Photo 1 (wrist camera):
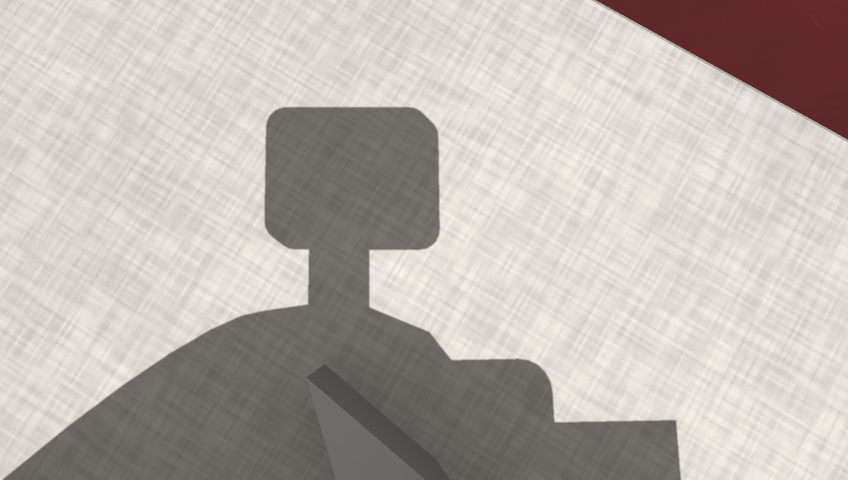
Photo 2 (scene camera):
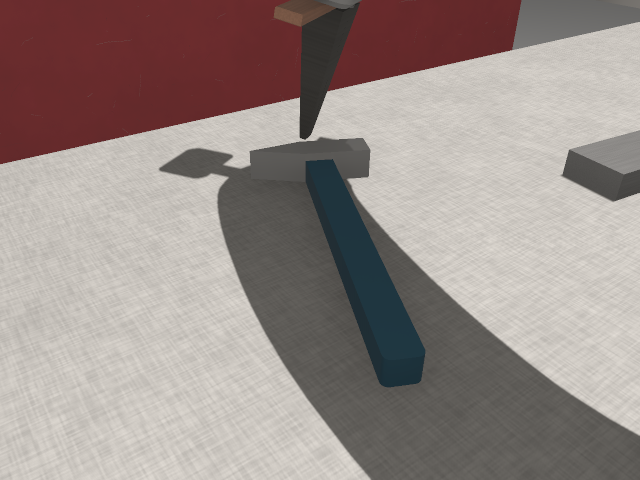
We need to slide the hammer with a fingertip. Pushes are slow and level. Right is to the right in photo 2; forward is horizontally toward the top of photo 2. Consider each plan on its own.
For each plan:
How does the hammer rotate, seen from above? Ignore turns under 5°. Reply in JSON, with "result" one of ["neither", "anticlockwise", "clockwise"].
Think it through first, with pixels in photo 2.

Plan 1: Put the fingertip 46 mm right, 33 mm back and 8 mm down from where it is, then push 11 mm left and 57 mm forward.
Center of mass: [323, 169]
Path: [376, 169] to [354, 134]
Looking along the push, its line passes 31 mm right of the center of mass.
Pushing on the right turns it counterclockwise.
Answer: {"result": "anticlockwise"}

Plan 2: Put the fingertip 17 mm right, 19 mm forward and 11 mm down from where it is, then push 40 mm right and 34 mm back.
Center of mass: [323, 169]
Path: [329, 141] to [390, 162]
Looking along the push, its line passes 37 mm left of the center of mass.
Pushing on the left turns it clockwise.
Answer: {"result": "clockwise"}

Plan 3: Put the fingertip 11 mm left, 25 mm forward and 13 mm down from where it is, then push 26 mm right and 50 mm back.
Center of mass: [323, 169]
Path: [290, 139] to [326, 170]
Looking along the push, its line passes 2 mm left of the center of mass.
That leaves almost no lever to turn it.
Answer: {"result": "neither"}

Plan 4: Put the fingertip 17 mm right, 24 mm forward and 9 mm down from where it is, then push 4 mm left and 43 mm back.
Center of mass: [323, 169]
Path: [329, 135] to [325, 161]
The line of the push goes through the center of mass.
That leaves almost no lever to turn it.
Answer: {"result": "neither"}

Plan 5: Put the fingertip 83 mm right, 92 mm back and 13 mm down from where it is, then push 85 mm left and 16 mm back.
Center of mass: [323, 169]
Path: [449, 225] to [296, 239]
Looking along the push, its line passes 79 mm left of the center of mass.
Pushing on the left turns it clockwise.
Answer: {"result": "clockwise"}

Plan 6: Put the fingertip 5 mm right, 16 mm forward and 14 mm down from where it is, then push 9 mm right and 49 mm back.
Center of mass: [323, 169]
Path: [312, 147] to [325, 178]
The line of the push goes through the center of mass.
That leaves almost no lever to turn it.
Answer: {"result": "neither"}

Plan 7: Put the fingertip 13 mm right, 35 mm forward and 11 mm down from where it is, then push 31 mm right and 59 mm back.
Center of mass: [323, 169]
Path: [323, 132] to [370, 168]
Looking along the push, its line passes 28 mm left of the center of mass.
Pushing on the left turns it clockwise.
Answer: {"result": "clockwise"}

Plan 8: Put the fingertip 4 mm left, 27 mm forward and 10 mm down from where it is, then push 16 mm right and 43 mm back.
Center of mass: [323, 169]
Path: [300, 134] to [322, 160]
Looking along the push, its line passes 2 mm left of the center of mass.
That leaves almost no lever to turn it.
Answer: {"result": "neither"}
